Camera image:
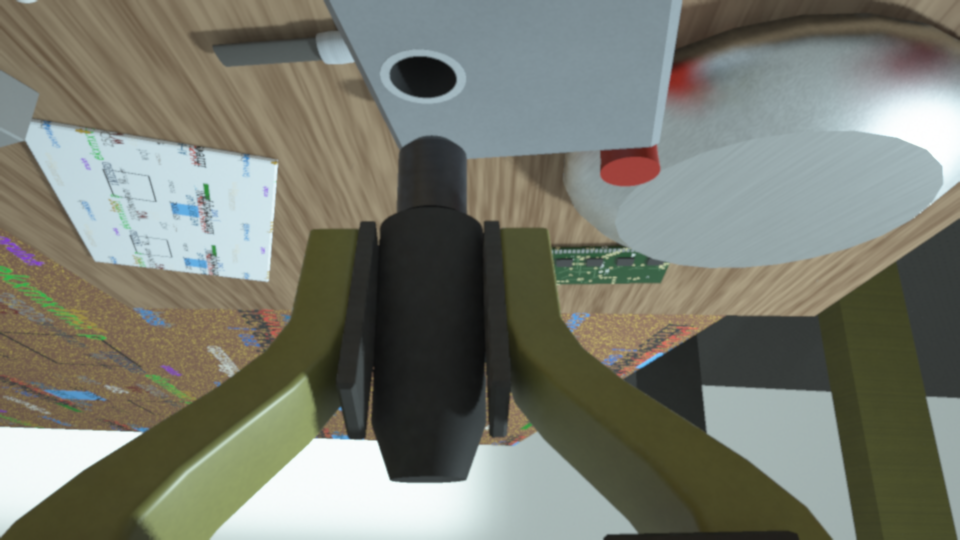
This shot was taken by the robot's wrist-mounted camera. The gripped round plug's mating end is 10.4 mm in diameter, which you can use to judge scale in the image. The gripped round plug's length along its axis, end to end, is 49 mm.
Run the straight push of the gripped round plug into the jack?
Not yet. Move the gripped round plug 2 mm left and 2 mm towards the camera. Then guide it straight in.

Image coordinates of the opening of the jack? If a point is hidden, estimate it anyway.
(423, 77)

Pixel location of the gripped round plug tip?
(432, 148)

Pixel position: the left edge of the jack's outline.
(389, 75)

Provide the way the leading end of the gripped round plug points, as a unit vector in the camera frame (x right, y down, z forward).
[-0.01, -0.93, 0.38]

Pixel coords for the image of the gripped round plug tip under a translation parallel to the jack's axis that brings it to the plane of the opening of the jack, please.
(435, 85)
